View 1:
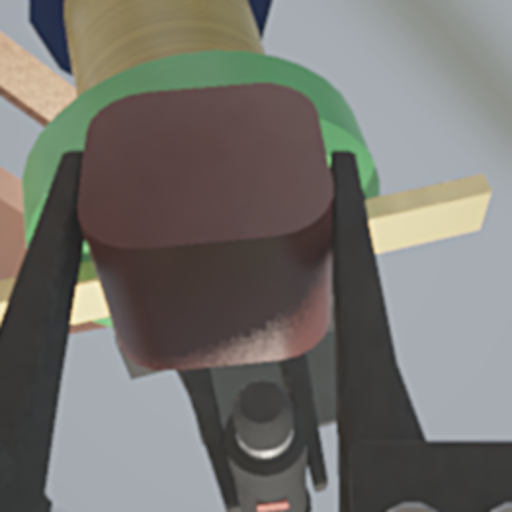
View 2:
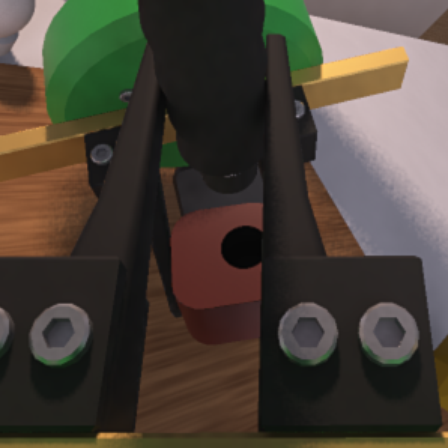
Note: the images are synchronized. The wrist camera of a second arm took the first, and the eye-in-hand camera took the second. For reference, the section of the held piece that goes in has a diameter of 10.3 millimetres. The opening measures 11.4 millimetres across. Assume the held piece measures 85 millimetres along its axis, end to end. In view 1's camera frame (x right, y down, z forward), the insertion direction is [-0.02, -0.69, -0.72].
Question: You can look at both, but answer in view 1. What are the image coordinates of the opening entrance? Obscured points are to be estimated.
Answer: (252, 284)
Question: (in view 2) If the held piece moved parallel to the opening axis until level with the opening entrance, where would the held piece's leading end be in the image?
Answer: (246, 269)
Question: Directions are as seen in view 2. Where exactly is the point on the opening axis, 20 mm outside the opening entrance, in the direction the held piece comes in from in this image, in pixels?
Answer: (237, 200)
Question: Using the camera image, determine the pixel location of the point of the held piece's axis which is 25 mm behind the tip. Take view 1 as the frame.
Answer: (267, 453)
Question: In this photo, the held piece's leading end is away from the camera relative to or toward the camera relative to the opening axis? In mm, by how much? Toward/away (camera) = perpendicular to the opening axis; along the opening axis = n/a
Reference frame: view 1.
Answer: 5.8 mm away
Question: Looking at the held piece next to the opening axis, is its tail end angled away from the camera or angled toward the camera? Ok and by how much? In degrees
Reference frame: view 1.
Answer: 8° away
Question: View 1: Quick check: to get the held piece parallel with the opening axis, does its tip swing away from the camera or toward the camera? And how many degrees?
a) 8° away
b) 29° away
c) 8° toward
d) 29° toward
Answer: a
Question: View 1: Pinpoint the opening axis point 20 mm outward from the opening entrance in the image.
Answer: (260, 371)
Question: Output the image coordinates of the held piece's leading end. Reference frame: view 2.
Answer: (230, 175)
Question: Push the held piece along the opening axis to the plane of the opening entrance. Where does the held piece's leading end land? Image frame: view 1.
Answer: (247, 252)
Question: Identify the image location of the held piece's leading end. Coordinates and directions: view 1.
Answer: (261, 402)
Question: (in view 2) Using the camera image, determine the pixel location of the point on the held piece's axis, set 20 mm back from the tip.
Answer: (220, 117)
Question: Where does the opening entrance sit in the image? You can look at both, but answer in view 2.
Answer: (244, 246)
